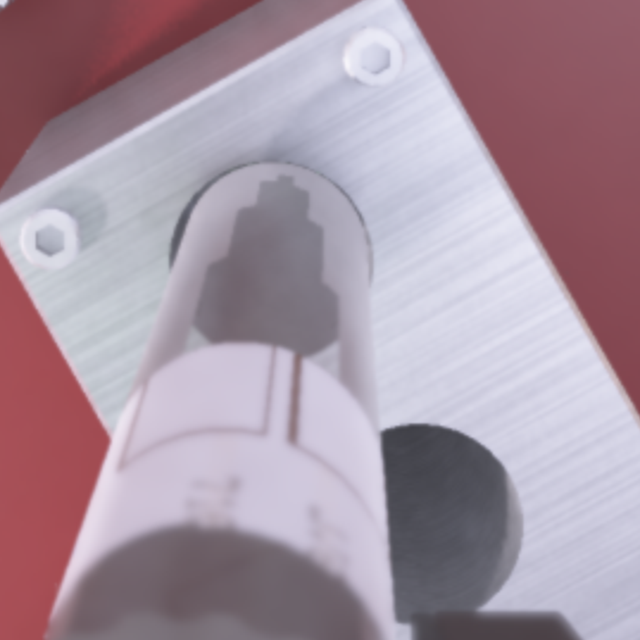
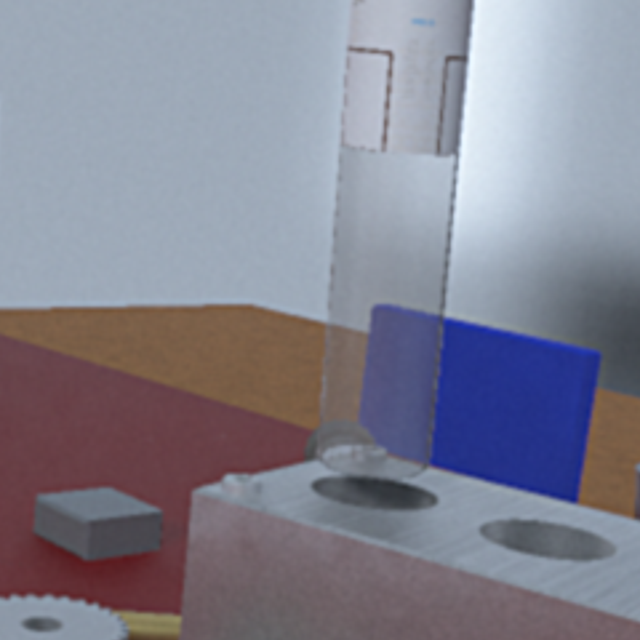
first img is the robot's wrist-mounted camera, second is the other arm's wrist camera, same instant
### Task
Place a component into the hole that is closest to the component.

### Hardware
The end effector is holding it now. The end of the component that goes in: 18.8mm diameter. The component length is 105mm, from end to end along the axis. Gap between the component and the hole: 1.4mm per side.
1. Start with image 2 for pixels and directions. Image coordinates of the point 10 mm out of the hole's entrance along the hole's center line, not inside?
(382, 434)
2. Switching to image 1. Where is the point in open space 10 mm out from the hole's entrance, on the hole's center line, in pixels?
(273, 290)
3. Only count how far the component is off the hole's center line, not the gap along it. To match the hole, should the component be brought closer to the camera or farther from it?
Farther
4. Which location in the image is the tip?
(275, 250)
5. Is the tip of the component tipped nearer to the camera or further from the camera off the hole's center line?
Nearer
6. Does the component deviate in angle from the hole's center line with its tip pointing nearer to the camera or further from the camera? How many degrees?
2° nearer
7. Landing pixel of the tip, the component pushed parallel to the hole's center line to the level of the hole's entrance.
(274, 239)
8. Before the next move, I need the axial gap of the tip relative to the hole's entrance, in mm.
4.1
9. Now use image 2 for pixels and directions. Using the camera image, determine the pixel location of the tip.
(372, 464)
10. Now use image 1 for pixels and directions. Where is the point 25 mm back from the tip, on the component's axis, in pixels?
(263, 337)
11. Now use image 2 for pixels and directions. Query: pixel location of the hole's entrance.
(375, 492)
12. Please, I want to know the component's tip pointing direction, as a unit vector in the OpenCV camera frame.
[-0.08, 0.95, 0.31]
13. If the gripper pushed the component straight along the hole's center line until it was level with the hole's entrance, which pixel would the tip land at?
(370, 488)
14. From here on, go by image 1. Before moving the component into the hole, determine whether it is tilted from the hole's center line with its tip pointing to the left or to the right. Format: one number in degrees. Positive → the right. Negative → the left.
4
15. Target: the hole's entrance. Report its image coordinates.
(271, 262)
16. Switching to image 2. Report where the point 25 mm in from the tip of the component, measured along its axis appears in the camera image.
(385, 317)
